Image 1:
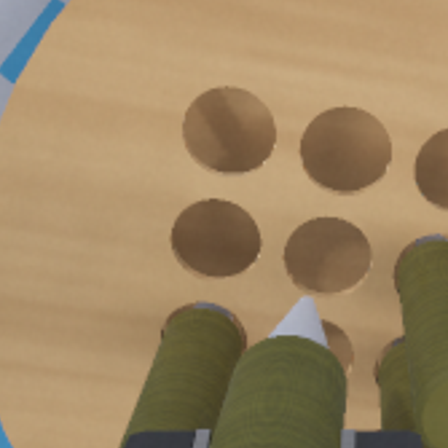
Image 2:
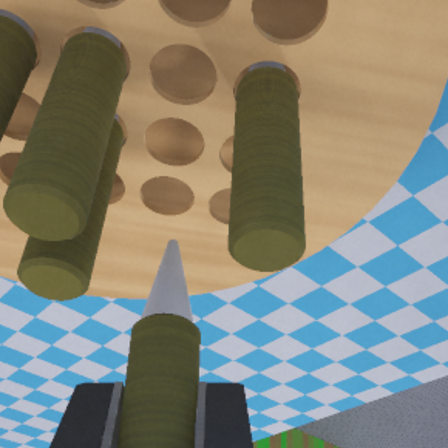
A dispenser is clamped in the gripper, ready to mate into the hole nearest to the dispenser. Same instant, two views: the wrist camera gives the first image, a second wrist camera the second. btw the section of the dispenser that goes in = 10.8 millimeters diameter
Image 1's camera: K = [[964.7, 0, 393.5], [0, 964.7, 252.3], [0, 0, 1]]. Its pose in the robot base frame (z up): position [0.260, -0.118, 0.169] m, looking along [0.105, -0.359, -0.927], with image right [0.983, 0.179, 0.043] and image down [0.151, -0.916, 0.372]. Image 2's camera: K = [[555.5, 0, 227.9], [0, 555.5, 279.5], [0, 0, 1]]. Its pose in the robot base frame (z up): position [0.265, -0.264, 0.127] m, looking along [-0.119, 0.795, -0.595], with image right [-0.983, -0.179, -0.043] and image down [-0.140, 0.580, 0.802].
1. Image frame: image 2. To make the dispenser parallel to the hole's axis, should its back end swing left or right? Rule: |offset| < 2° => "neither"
left
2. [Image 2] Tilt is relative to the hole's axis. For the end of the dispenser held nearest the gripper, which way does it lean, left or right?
right
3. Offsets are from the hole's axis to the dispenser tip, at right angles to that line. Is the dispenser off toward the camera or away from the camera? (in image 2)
away from the camera
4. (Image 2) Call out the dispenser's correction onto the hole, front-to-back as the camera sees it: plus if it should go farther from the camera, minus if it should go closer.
-4 mm
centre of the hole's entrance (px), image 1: (327, 258)
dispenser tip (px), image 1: (306, 303)
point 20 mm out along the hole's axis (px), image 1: (325, 310)
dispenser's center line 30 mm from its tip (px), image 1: (282, 422)
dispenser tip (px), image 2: (173, 242)
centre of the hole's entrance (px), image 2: (174, 142)
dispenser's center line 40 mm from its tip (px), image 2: (159, 422)
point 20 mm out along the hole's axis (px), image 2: (164, 204)
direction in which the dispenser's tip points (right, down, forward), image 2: [0.00, -0.81, 0.59]
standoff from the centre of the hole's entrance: 27 mm
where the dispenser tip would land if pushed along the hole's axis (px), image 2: (184, 157)
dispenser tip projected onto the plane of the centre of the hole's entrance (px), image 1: (313, 232)
